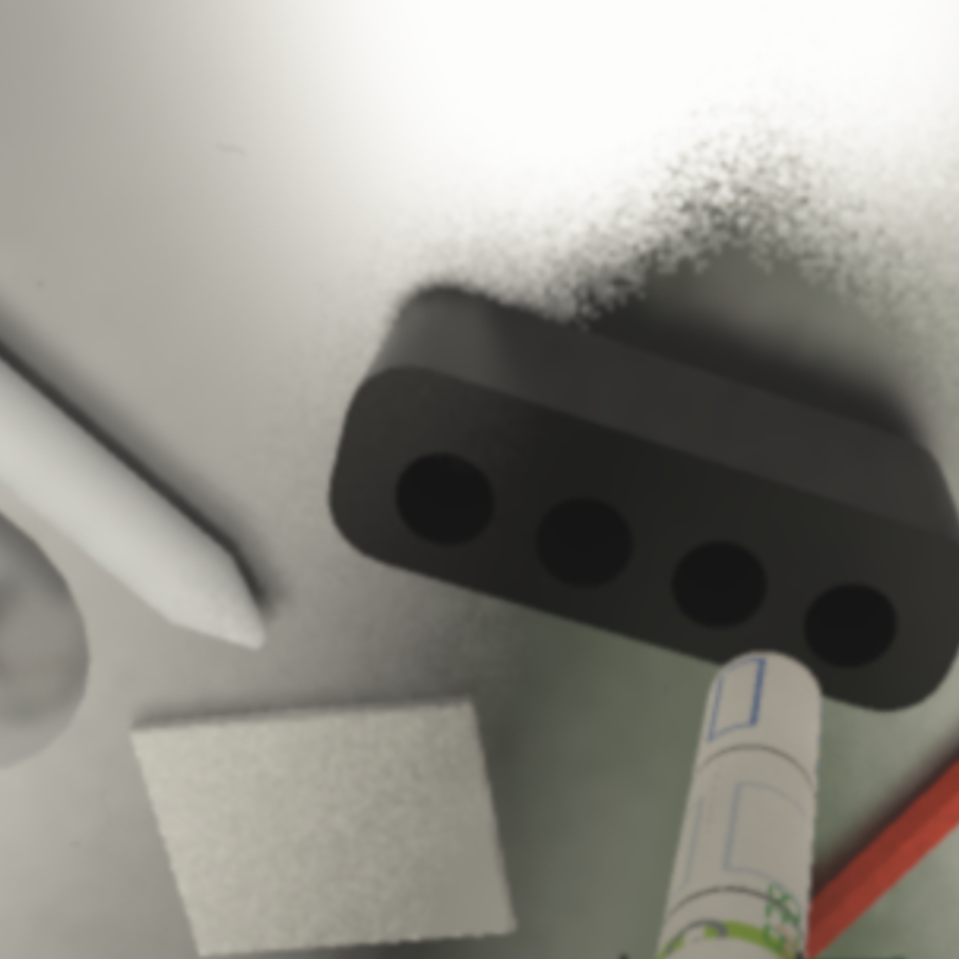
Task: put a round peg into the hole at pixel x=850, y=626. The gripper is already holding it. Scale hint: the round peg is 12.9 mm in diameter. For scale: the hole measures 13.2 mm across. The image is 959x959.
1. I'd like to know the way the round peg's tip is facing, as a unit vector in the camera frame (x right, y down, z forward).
[0.10, -0.49, 0.87]
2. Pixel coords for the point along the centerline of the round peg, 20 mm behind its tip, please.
(753, 791)
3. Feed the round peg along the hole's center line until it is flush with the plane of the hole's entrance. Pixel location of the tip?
(753, 561)
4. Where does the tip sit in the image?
(765, 703)
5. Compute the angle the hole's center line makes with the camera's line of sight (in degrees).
27
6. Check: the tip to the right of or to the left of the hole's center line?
left
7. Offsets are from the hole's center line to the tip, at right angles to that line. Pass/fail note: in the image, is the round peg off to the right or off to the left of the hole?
Off to the left
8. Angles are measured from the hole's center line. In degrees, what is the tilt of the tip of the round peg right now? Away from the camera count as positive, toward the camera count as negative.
+3°
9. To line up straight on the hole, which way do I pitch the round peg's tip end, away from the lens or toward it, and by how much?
Toward the lens, 3°
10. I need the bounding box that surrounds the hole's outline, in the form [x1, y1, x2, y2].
[803, 583, 897, 668]
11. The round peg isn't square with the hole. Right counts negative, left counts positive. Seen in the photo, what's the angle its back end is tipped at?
5°
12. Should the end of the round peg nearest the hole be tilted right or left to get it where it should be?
left
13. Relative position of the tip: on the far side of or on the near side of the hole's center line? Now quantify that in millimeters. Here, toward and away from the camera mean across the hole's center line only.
12 mm to the near side
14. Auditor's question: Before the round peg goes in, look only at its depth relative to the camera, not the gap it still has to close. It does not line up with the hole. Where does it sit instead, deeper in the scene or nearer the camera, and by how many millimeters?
Nearer the camera, 12 mm
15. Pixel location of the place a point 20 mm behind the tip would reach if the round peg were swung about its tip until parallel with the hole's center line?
(772, 797)
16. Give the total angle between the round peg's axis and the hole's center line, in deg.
6
